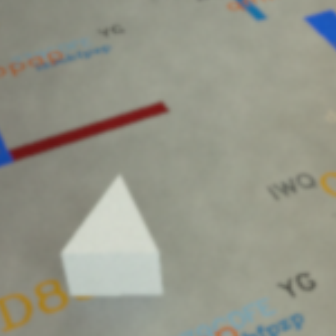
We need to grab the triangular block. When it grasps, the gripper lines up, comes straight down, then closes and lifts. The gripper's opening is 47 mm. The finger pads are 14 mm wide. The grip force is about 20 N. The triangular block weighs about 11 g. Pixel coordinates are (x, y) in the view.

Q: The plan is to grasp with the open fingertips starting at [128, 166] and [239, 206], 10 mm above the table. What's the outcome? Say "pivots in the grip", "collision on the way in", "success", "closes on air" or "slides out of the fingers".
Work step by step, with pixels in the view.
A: Way in: clear.
Between the pads: nothing. They close 8 mm to the side of it.
Answer: closes on air
